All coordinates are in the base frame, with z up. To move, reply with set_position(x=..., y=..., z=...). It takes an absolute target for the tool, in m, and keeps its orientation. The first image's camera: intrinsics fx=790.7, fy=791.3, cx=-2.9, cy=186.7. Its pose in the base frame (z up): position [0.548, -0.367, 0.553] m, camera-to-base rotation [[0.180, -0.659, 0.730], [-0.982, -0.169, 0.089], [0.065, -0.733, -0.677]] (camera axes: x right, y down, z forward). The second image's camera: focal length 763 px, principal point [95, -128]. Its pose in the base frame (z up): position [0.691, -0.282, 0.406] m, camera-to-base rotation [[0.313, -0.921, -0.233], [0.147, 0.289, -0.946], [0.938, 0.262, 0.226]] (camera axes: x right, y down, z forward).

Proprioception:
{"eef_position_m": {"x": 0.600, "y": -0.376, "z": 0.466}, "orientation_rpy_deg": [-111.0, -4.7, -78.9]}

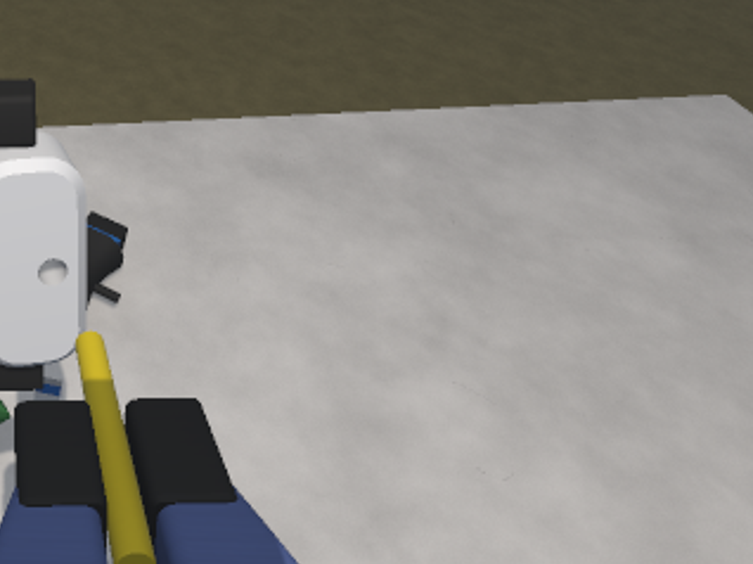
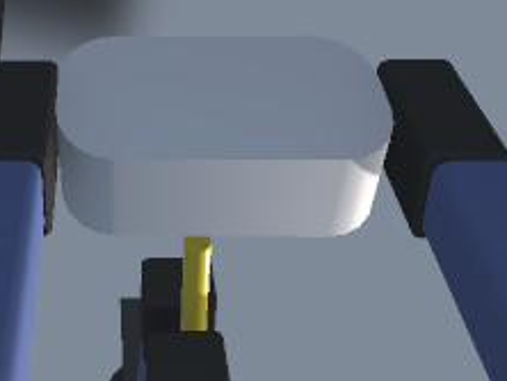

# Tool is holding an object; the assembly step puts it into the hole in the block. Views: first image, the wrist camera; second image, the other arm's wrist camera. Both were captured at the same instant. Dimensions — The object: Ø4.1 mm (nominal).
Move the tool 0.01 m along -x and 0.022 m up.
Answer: set_position(x=0.590, y=-0.376, z=0.488)

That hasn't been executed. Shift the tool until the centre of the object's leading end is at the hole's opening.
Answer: set_position(x=0.619, y=-0.369, z=0.458)
